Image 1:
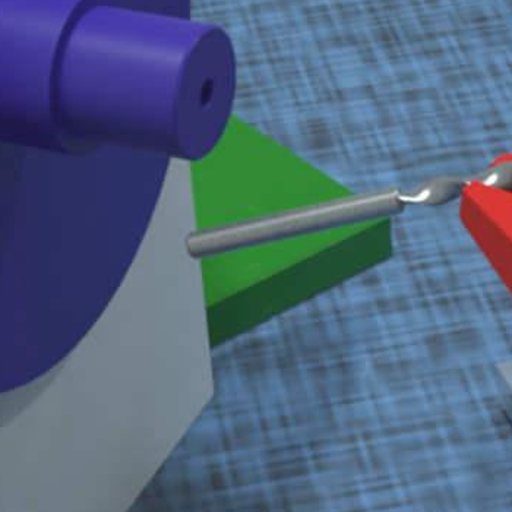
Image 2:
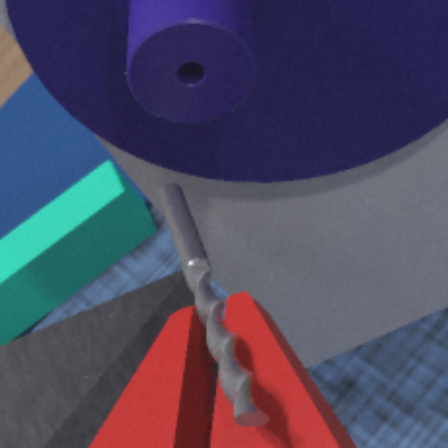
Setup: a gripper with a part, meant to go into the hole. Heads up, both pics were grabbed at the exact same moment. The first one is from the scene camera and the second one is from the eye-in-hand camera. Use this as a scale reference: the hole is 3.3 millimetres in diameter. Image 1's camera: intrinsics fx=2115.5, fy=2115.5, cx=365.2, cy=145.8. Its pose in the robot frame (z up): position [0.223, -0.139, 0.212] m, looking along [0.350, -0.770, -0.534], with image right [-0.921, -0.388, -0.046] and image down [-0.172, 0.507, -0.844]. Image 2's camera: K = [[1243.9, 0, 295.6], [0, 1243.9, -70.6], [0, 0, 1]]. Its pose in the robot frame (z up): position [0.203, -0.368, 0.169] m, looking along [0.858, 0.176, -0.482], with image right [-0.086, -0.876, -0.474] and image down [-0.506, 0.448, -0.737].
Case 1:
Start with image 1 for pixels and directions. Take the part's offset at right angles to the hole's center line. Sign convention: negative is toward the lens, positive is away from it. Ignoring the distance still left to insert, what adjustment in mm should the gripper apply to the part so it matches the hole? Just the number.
1.1
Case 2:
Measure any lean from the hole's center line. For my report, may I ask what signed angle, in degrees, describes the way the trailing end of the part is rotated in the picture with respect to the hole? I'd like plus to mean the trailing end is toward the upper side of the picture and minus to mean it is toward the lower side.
+23.1°
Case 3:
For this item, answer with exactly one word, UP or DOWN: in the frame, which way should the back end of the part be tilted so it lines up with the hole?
DOWN
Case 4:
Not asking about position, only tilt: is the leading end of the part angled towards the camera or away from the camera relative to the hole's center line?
Towards
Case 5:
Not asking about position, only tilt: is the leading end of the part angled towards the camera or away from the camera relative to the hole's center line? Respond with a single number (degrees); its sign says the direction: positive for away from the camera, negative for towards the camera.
-5.5
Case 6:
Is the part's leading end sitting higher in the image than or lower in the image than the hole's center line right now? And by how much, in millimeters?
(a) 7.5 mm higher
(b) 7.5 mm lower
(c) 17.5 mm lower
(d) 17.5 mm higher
c
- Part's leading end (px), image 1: [190, 246]
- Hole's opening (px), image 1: [207, 93]
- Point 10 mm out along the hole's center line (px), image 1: [286, 108]
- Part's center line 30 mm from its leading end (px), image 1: [442, 189]
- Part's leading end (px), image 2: [170, 193]
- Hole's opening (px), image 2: [191, 74]
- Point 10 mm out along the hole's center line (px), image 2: [192, 126]
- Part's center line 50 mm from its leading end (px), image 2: [238, 383]
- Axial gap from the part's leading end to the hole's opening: 2.1 mm
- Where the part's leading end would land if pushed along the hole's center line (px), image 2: [170, 182]
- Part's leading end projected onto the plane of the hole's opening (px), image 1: [173, 243]
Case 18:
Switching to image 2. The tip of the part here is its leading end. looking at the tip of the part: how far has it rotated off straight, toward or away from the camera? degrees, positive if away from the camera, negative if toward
+22.6°
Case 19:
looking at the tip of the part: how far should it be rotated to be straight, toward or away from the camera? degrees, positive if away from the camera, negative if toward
-22.6°
